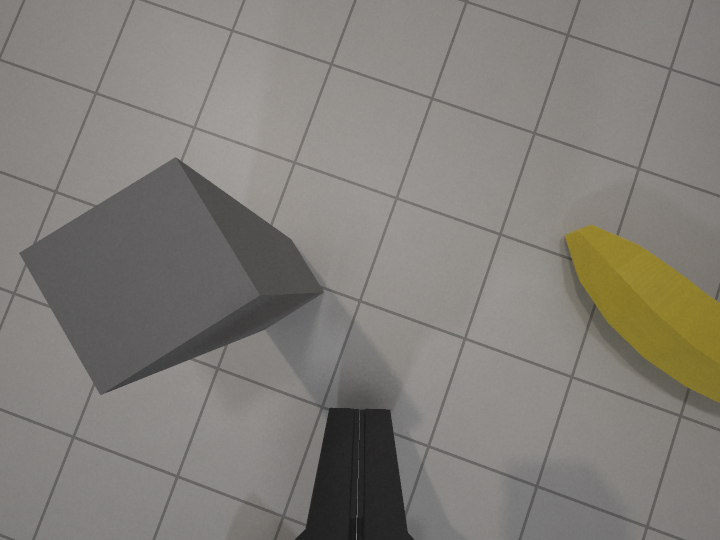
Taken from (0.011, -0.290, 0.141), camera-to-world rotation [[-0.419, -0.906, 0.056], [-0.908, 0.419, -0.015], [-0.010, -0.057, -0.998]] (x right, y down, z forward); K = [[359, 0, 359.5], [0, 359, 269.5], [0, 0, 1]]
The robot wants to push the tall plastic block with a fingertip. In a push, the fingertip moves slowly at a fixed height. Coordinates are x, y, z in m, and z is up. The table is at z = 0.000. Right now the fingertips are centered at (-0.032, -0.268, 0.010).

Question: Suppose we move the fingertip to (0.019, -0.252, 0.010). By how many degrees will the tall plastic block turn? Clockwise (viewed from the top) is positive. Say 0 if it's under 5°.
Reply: 34

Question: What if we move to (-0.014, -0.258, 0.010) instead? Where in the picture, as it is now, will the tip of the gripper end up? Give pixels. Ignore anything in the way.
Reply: (312, 391)

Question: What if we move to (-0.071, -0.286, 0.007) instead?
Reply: (450, 503)
